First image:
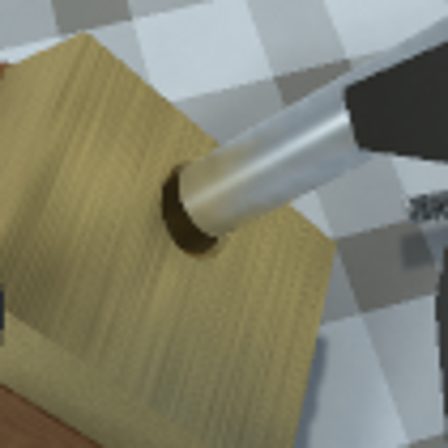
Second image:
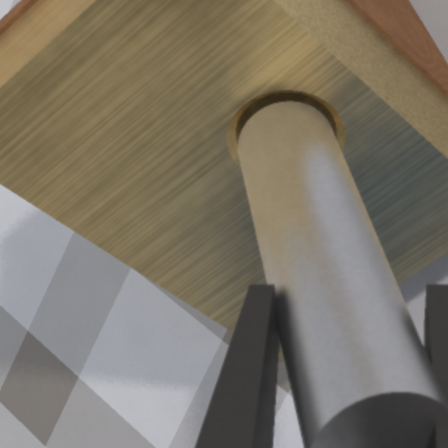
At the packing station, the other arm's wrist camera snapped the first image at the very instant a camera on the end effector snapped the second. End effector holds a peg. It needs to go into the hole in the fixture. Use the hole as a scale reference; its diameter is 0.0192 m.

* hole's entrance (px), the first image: [197, 210]
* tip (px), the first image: [207, 200]
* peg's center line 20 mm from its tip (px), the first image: [275, 162]
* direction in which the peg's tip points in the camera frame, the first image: [-0.74, 0.47, 0.48]
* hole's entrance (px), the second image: [286, 138]
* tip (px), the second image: [286, 145]
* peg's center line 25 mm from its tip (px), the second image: [309, 216]
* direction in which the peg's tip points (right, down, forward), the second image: [-0.23, -0.44, 0.87]
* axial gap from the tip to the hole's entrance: 0.4 cm
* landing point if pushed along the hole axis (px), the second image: [285, 132]
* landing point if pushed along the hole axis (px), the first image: [194, 203]
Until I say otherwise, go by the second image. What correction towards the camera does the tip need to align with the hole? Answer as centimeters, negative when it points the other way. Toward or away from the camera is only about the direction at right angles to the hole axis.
-0.1
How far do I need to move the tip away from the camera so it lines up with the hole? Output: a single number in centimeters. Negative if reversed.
0.1
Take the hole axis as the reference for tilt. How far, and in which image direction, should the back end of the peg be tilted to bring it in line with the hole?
8° to the left
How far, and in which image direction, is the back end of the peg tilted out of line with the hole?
8° to the right
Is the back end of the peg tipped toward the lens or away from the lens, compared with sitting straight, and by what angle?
Toward the lens, 10°
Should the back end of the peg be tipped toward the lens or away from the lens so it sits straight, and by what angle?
Away from the lens, 10°
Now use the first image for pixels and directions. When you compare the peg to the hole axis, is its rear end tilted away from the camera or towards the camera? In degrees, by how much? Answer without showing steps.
7 degrees away
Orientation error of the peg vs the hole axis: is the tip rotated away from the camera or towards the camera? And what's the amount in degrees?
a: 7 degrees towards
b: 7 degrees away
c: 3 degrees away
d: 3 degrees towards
a
